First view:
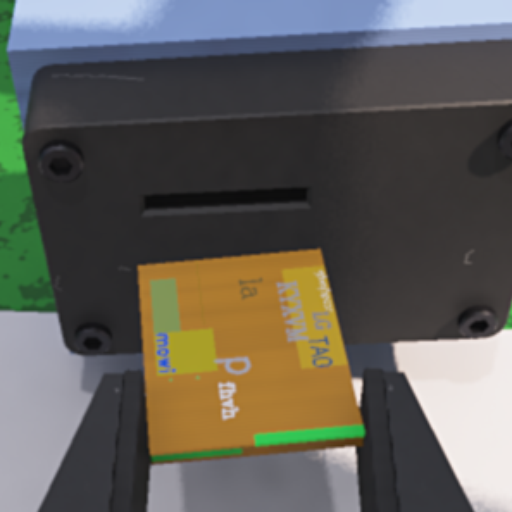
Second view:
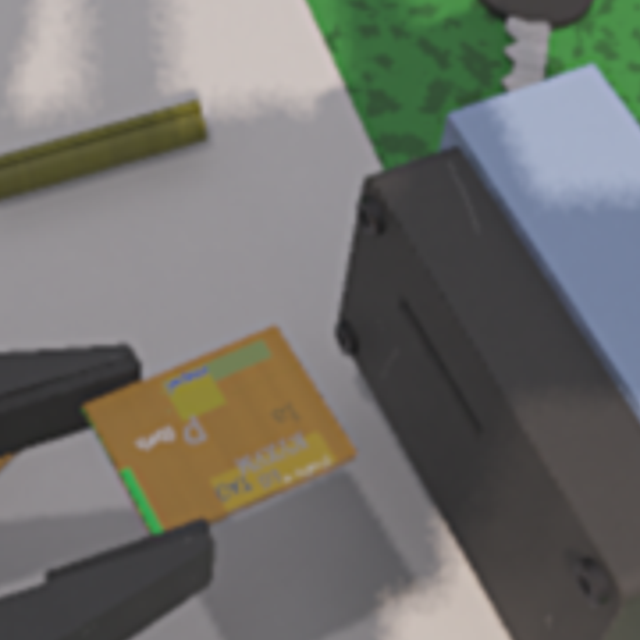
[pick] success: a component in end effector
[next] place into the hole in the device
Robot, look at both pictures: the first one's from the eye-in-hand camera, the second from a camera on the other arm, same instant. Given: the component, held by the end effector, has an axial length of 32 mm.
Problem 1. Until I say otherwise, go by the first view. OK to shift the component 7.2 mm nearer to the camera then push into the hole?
No. That move goes the wrong way. Swing the component's back end 4° to the left, pivoting on its leading end. Shift the component 7.2 mm further from the camera. Then push it straight in.
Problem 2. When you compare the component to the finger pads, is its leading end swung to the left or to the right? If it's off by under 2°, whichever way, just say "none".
left
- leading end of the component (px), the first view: (229, 262)
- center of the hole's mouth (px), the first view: (225, 201)
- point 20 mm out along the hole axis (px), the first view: (230, 293)
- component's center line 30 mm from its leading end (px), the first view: (255, 437)
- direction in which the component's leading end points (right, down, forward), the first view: [-0.07, -0.76, 0.65]
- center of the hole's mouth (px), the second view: (438, 365)
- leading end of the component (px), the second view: (315, 390)
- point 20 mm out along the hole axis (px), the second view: (321, 410)
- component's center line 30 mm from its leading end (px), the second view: (132, 470)
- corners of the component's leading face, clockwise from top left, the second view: (276, 323), (358, 452), (356, 459), (275, 331)
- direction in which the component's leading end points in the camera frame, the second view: [0.89, -0.35, 0.29]
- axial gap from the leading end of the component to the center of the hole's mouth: 21.7 mm
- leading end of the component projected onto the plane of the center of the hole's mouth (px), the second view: (445, 341)
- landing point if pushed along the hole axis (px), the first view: (224, 162)
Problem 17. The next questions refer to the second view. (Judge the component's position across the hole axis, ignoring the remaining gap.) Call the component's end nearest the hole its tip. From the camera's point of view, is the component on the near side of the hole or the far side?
The near side.
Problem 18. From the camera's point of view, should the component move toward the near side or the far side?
Toward the far side.
